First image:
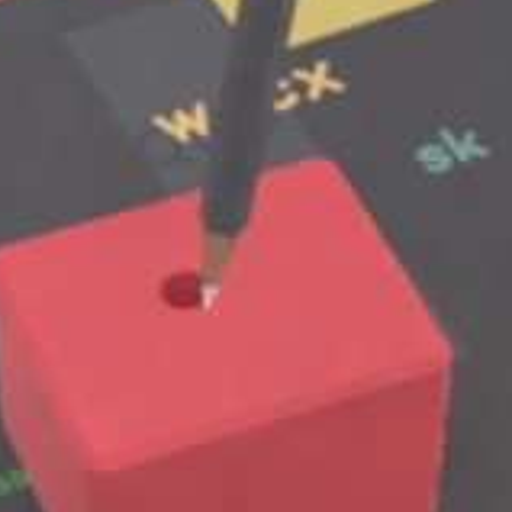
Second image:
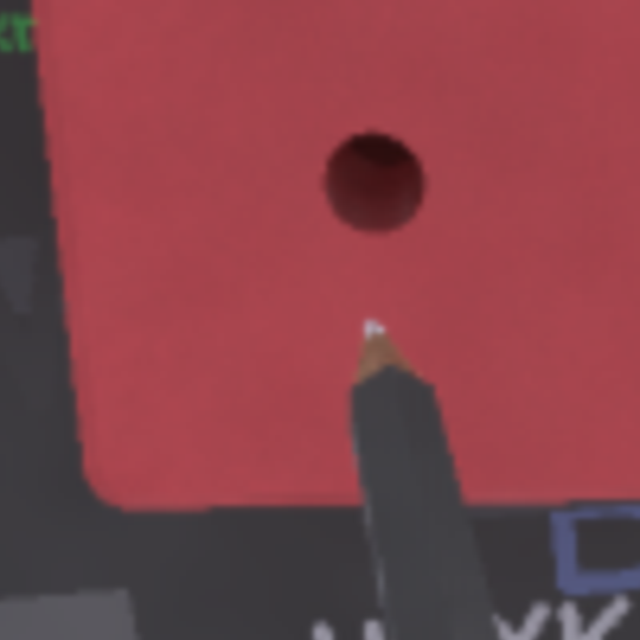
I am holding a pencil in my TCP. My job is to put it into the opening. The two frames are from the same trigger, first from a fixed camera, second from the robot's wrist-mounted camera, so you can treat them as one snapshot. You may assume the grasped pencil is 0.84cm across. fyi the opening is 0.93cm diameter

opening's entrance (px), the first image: (185, 290)
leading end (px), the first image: (206, 304)
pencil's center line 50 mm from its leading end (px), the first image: (252, 78)
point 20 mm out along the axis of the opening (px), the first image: (183, 204)
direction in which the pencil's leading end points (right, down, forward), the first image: [-0.16, 0.54, 0.82]
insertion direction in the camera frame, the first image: [-0.01, 0.57, 0.82]
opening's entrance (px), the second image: (374, 183)
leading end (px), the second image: (372, 324)
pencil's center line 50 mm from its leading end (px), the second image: (427, 566)
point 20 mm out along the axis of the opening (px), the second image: (363, 240)
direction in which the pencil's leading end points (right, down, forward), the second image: [-0.17, -0.55, 0.82]
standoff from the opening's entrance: 7.3 mm
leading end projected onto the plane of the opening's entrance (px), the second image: (376, 302)
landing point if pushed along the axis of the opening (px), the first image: (207, 334)
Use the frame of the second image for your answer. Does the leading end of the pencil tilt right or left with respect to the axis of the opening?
left
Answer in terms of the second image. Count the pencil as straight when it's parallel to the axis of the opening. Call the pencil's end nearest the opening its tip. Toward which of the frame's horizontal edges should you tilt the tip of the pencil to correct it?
Toward the bottom edge
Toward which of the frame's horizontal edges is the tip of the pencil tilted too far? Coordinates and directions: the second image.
Toward the top edge
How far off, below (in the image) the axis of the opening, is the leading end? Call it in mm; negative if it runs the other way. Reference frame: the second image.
11.0
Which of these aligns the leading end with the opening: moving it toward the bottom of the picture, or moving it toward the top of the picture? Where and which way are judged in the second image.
up
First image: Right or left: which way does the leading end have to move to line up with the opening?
left
